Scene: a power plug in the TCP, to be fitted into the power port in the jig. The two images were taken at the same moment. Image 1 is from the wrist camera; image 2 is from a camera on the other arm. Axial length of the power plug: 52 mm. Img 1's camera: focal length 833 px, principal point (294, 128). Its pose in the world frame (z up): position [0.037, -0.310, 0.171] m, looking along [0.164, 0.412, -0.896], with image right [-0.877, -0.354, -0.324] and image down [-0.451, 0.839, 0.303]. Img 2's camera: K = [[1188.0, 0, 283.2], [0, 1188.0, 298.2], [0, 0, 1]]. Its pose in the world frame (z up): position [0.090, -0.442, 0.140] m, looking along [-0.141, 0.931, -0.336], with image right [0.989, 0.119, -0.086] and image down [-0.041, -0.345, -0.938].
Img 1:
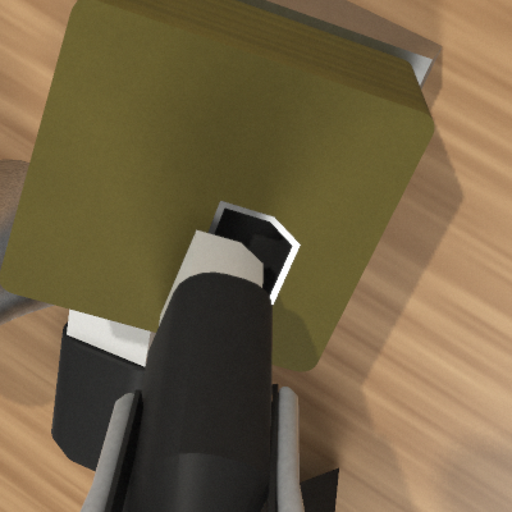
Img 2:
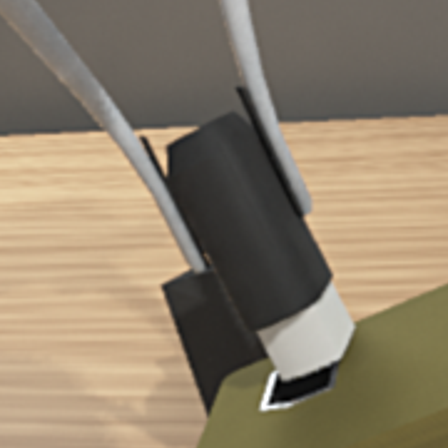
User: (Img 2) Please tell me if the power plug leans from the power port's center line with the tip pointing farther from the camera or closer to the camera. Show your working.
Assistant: If it were straight, the power plug would be seen about 72° from end-on
It's seen about 79° from end-on
Its rear end leans 79 - 72 = 7° farther from the camera, so its tip points closer to the camera
=> closer
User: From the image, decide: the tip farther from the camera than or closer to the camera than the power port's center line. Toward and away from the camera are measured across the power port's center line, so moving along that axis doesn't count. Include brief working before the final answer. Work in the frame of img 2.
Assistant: Img 2: tip at (319, 356), power port at (302, 376)
Img 1: tip at (213, 282), power port at (241, 268)
Let g be the gap along the axis, d the offset away from img 2's camera, and s the offset to the right in img 2
s ≈ 5.0 mm
In img 2 it looks 2.2 mm out along the axis: 0.95 g + 0.32 d = 2.2
In img 1 it looks 2.8 mm out along the axis: 0.59 g + 0.81 d - 0.01 s = 2.8
Solving: g = 1.5 mm, d = 2.4 mm
=> farther
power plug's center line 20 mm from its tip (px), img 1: (205, 368)
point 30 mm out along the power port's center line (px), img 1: (234, 385)
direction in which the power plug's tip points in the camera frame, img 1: [-0.01, -0.55, 0.83]
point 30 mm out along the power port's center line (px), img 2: (235, 249)
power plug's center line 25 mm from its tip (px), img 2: (263, 248)
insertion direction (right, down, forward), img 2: [0.44, 0.86, 0.26]
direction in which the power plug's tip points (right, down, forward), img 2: [0.46, 0.88, 0.14]
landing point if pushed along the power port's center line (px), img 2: (322, 362)
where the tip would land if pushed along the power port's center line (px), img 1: (214, 277)
